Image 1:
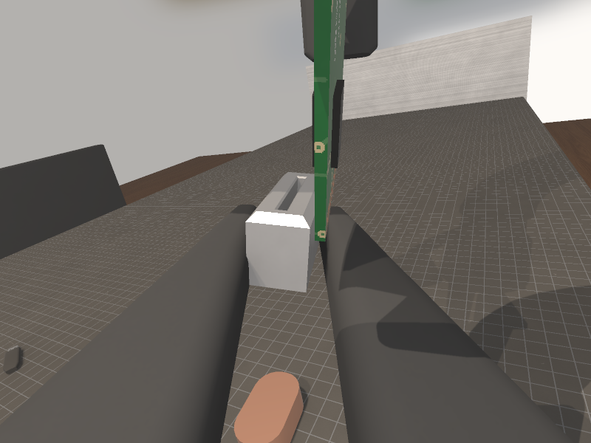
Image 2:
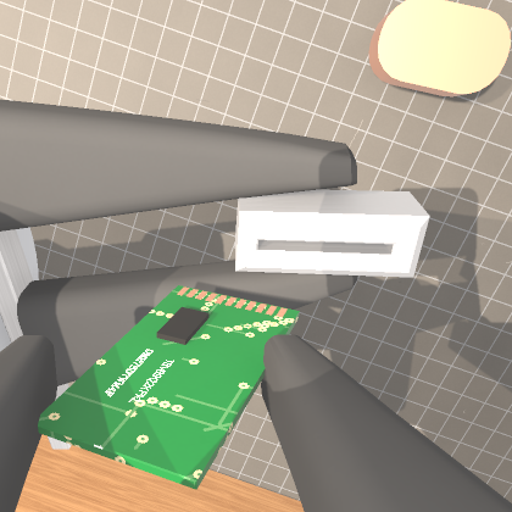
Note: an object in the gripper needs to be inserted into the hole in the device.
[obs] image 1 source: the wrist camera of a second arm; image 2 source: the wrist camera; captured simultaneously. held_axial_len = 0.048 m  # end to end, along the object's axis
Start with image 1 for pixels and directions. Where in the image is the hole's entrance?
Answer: (293, 190)
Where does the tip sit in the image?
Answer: (328, 192)
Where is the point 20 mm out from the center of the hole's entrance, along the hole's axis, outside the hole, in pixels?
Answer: (296, 99)
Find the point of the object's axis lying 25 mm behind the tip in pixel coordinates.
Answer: (333, 38)
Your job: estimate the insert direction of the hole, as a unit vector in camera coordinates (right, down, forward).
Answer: [-0.04, 0.92, 0.39]
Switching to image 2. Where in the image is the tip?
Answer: (236, 300)
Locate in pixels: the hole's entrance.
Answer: (324, 248)
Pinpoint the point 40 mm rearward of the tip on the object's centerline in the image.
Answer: (138, 418)
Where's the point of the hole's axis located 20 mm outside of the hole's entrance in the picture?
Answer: (342, 297)
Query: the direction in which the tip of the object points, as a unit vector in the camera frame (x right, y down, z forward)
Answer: [0.45, -0.49, 0.75]
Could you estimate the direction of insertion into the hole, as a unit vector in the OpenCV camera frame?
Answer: [0.10, -0.55, 0.83]
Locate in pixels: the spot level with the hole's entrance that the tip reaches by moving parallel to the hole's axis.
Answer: (236, 287)
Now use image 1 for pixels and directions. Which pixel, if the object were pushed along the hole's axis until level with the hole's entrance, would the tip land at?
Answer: (326, 221)
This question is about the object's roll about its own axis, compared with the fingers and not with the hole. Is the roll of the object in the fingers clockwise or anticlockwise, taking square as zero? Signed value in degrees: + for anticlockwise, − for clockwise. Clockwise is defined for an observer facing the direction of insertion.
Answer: 0.2
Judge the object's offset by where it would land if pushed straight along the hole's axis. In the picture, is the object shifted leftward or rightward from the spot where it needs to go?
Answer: It's shifted rightward.
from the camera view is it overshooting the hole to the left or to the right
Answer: to the right
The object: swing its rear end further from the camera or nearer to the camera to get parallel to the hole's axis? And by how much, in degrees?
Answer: further, 20.4°
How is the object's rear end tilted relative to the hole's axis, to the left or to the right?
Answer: left
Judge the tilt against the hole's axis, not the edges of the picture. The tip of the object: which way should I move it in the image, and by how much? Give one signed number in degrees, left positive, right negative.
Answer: 3.4°
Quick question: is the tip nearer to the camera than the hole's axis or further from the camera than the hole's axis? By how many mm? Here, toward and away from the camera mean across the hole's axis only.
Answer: nearer, 17.2 mm
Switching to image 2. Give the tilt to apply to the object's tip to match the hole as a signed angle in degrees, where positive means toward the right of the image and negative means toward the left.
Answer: -19.7°
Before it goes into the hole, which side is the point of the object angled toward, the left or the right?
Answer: It's angled toward the right.
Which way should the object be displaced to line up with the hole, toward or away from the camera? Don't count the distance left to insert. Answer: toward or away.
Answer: toward
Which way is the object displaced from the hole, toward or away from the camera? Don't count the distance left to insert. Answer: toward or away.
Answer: away
